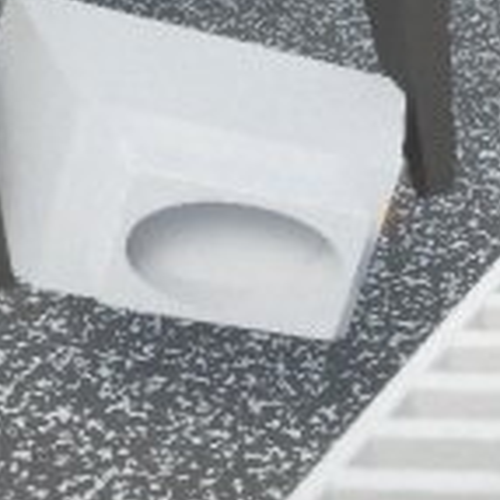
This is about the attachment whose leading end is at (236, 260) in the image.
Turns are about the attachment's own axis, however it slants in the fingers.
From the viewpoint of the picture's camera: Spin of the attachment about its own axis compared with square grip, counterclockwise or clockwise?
Clockwise

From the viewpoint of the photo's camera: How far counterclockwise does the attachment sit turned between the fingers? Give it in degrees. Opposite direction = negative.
-19

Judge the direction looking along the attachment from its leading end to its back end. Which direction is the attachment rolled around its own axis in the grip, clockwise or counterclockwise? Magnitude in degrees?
19° clockwise

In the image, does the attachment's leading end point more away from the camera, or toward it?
Toward
